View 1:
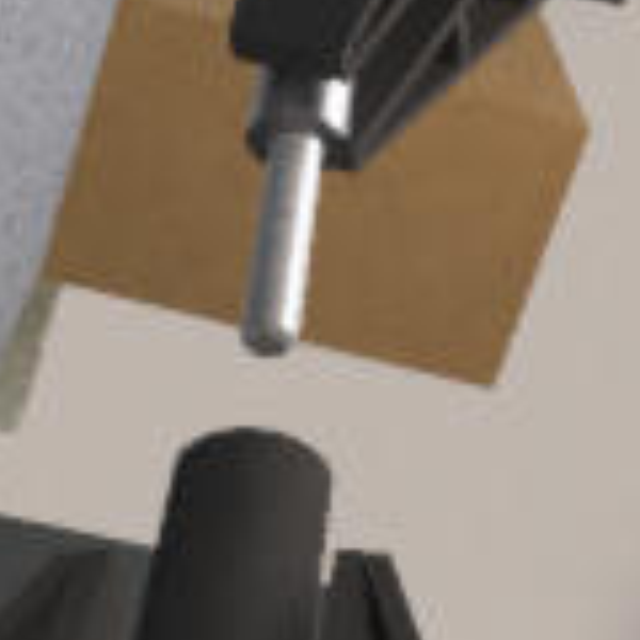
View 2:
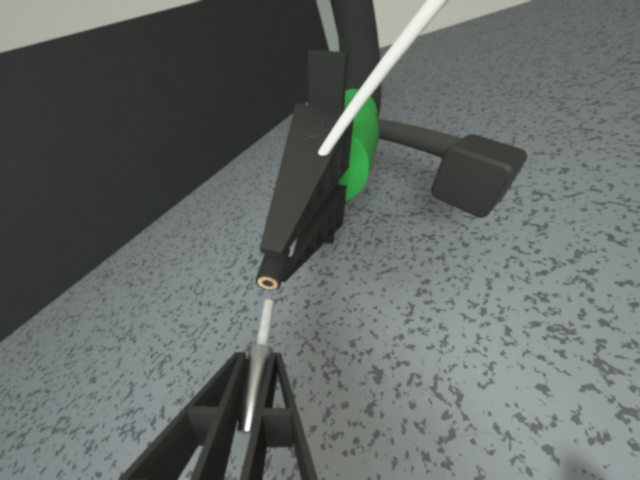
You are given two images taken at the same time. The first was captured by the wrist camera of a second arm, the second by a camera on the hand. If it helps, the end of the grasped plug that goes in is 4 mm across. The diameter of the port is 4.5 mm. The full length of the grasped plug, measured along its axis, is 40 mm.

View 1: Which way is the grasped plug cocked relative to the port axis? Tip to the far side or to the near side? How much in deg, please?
6° to the far side
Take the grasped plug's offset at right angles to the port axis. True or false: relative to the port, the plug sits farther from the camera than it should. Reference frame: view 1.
False
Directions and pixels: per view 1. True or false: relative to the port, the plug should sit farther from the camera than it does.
True
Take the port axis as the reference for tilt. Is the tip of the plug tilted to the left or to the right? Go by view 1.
The tip is tilted to the right.
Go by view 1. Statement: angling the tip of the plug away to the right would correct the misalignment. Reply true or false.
false
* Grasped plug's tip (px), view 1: (267, 347)
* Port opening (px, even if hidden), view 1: (254, 470)
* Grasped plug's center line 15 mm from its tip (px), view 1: (292, 174)
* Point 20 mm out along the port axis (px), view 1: (295, 239)
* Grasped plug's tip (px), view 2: (269, 301)
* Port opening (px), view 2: (267, 283)
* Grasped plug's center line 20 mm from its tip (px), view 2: (260, 355)
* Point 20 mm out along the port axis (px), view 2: (252, 330)
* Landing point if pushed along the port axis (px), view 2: (274, 284)
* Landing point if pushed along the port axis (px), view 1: (249, 446)
